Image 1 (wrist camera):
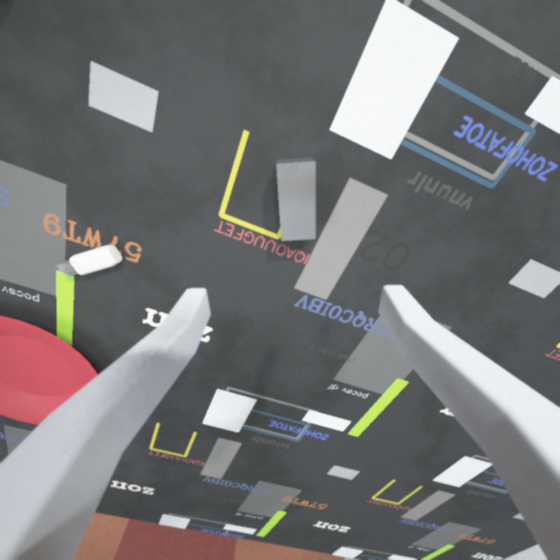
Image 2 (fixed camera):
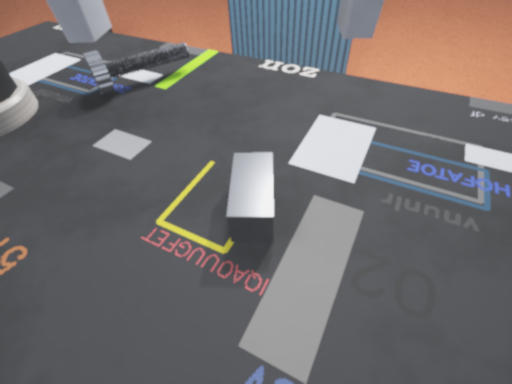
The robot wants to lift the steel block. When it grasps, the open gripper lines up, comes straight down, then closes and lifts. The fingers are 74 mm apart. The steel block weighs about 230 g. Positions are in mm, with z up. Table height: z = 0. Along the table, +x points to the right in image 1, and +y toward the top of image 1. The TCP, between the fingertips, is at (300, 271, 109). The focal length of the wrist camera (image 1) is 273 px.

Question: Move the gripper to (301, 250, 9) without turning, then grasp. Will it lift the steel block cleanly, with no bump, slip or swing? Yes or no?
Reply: No

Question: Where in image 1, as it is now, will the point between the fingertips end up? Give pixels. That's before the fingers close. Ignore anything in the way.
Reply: (290, 251)

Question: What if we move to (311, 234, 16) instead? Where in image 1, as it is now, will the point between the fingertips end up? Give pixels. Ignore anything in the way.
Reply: (302, 274)

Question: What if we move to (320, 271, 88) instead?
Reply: (333, 277)
